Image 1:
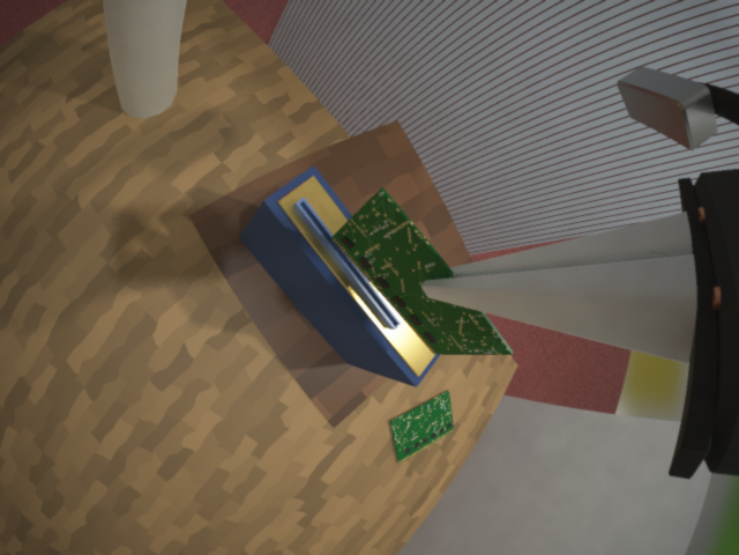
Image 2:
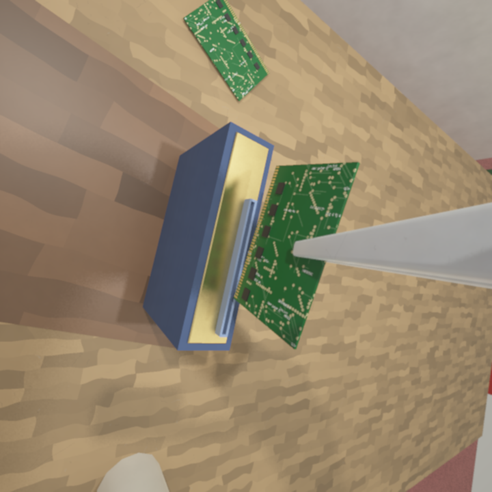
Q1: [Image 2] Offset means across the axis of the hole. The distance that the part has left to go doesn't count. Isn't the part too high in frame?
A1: Yes
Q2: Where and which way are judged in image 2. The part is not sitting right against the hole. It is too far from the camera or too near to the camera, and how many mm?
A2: Too far from the camera, by 2.1 mm.
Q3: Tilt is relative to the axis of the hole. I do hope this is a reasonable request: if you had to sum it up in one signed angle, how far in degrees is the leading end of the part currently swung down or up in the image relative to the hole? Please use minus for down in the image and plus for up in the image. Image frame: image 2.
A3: +9°
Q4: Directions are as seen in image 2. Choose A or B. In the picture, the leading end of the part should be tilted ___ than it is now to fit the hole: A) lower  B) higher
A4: A
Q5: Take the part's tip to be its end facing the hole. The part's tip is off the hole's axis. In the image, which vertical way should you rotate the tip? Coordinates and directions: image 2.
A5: Down
